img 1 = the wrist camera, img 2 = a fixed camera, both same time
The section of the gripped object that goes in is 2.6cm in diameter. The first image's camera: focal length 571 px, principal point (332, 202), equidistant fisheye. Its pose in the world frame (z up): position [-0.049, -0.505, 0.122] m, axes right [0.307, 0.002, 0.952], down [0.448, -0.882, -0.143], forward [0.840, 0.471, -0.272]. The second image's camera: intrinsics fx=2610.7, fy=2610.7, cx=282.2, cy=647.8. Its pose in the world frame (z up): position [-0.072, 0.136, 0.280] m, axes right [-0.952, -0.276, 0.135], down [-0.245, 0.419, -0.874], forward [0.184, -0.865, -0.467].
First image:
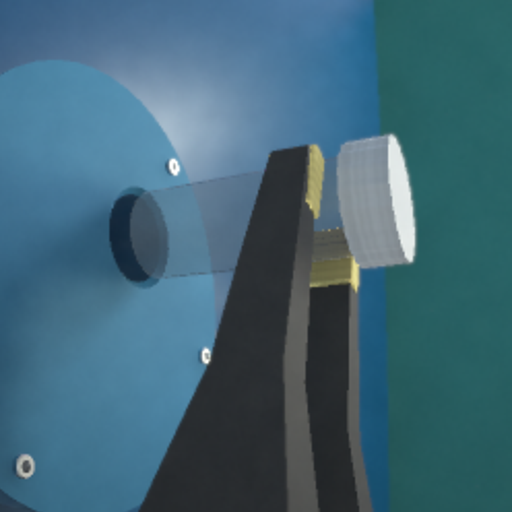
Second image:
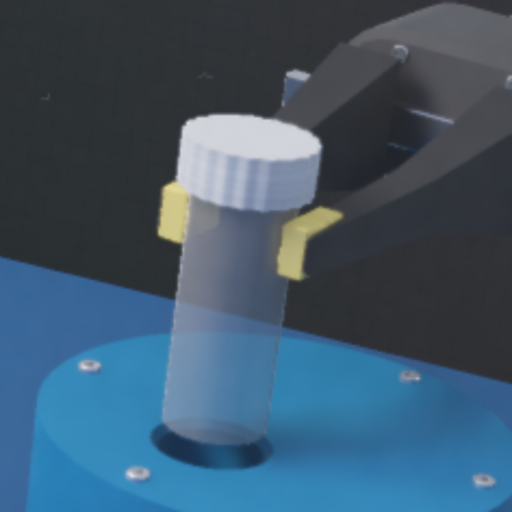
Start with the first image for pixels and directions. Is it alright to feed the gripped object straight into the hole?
Yes. It's lined up and straight, so slide it straight in.
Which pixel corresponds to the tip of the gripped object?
(153, 235)
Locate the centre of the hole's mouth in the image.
(140, 237)
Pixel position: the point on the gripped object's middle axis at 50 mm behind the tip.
(313, 211)
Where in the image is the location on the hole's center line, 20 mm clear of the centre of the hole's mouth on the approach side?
(197, 229)
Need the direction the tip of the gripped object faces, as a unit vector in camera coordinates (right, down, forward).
[-0.95, 0.14, 0.27]
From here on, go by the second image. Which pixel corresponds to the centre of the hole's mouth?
(211, 443)
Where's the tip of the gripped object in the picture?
(214, 426)
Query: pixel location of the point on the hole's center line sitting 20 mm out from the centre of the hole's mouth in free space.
(221, 368)
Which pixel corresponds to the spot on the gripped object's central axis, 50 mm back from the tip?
(239, 233)
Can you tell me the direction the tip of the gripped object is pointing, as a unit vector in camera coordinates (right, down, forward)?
[-0.13, 0.87, 0.47]
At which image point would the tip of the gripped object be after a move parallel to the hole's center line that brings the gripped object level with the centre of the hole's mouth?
(211, 443)
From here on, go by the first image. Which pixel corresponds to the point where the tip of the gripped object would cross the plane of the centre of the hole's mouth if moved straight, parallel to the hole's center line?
(140, 237)
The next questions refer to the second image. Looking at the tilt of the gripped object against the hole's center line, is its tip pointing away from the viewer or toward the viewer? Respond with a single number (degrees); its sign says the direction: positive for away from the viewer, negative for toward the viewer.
+0.1
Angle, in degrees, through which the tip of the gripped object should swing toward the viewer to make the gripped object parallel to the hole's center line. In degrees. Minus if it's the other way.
+0.1
